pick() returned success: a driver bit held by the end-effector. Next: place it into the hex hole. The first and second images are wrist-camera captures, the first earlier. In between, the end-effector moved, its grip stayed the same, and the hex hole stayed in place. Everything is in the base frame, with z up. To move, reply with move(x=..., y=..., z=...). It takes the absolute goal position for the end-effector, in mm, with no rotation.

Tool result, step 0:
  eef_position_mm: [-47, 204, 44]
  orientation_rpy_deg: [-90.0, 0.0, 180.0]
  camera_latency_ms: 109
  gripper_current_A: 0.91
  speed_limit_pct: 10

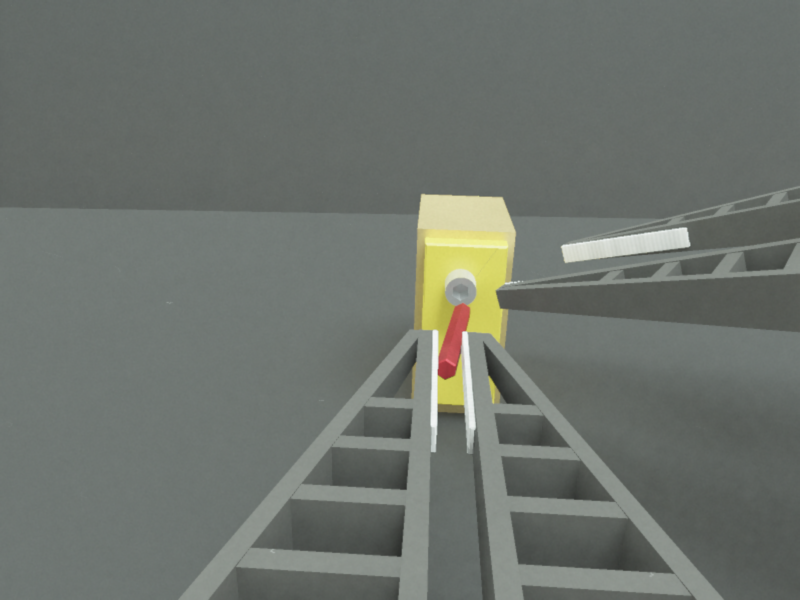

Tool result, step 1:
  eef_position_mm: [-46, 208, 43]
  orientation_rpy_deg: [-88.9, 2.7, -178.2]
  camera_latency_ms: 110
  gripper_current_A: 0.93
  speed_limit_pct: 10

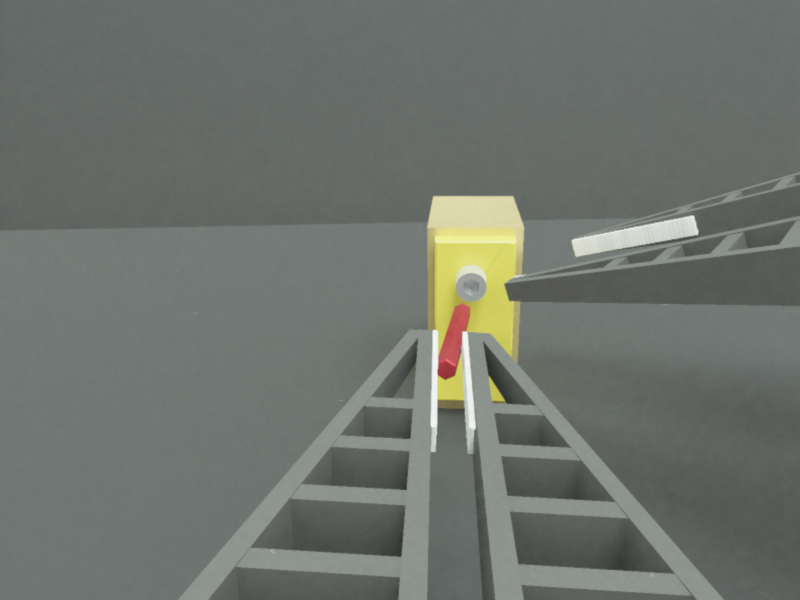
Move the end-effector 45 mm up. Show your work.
Now at [-46, 208, 43]
Move by [0, 0, 45]
x: -46 + 0 = -46
y: 208 + 0 = 208
z: 43 + 45 = 88
So: move(x=-46, y=208, z=88)

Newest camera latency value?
110 ms
